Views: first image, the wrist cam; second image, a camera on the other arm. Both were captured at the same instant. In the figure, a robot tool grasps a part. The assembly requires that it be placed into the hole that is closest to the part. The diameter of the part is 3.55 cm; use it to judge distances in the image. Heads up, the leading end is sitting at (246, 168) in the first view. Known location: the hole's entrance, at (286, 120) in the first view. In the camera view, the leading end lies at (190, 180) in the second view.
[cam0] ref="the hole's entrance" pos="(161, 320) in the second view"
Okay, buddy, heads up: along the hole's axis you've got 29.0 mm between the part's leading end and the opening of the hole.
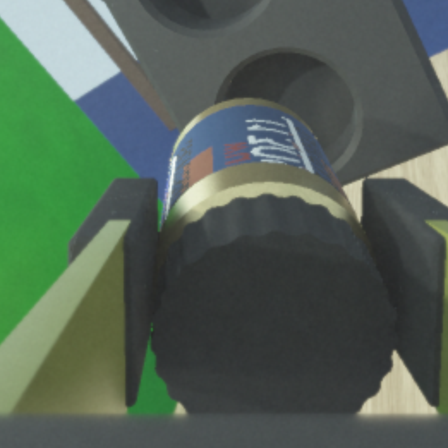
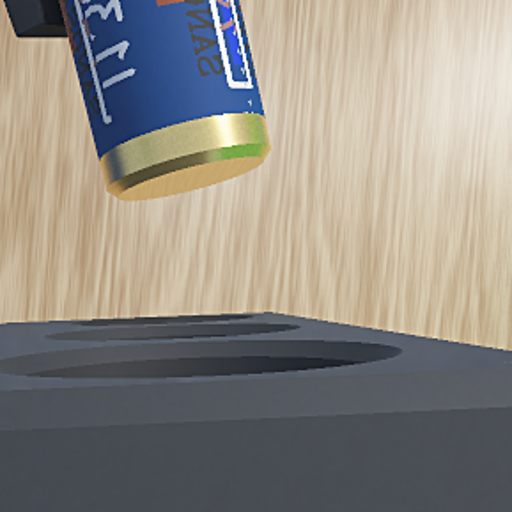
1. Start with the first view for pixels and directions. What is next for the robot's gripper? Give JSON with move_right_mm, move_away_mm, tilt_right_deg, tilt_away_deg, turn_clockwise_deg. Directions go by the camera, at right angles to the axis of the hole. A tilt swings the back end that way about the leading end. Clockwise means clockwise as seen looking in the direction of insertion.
{"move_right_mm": 6.7, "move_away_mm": -3.5, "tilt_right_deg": -10, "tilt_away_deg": 6, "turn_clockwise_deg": 0}
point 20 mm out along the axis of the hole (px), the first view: (280, 148)
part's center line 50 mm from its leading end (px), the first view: (264, 285)
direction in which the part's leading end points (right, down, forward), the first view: [0.00, -0.30, 0.96]
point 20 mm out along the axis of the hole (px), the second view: (157, 225)
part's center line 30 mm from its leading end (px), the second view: (156, 33)
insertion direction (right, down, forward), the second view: [0.04, 0.99, 0.17]
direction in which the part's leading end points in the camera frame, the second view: [0.24, 0.96, 0.13]
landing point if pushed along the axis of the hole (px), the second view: (195, 318)
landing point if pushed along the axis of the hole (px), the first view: (260, 125)
